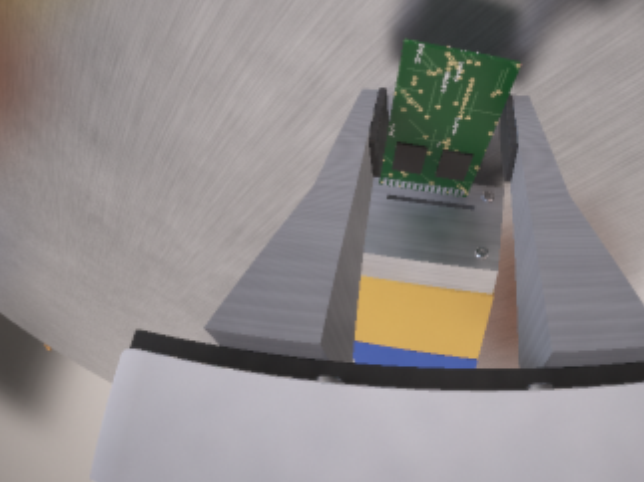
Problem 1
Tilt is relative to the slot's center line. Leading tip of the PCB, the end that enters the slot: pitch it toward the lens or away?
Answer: Toward the lens

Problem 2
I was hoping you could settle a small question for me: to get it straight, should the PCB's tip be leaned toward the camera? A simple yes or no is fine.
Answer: Yes

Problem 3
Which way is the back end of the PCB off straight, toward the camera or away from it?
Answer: Toward the camera, by 4°.

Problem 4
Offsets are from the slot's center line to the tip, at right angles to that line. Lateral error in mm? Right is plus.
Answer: -3 mm

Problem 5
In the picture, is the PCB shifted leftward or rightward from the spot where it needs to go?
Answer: It's shifted leftward.

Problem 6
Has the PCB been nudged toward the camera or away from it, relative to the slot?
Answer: Away from it

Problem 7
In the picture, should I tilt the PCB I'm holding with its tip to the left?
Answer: No

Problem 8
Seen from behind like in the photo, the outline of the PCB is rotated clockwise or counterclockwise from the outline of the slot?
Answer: counterclockwise

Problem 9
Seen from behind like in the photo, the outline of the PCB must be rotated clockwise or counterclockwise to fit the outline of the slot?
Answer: clockwise
